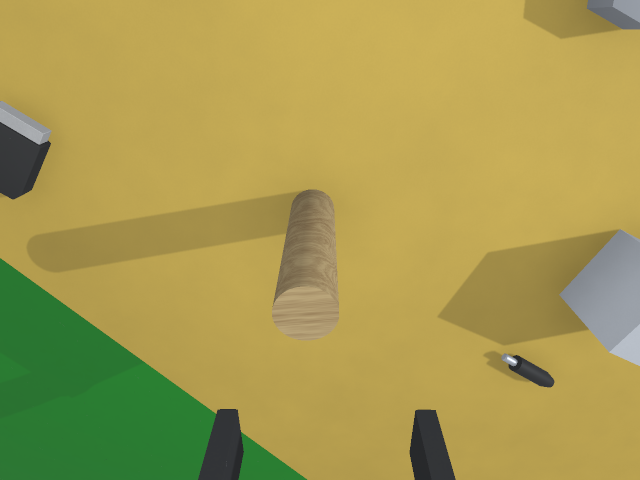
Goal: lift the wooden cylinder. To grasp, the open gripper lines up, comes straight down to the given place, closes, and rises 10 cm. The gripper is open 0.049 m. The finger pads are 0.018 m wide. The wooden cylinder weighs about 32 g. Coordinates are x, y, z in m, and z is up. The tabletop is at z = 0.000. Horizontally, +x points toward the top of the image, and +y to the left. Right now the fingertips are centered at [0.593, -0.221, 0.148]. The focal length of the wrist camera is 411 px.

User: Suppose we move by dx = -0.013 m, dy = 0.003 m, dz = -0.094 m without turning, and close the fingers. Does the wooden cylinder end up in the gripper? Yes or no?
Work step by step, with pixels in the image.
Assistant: Open fingertips: [271, 283] and [367, 283]
Their height above the table: 0.054 m
Way in: clear.
The fingers overlap it by 0.048 m from their tips.
They only catch its edge, so the first finger pushes it aside.
Answer: No
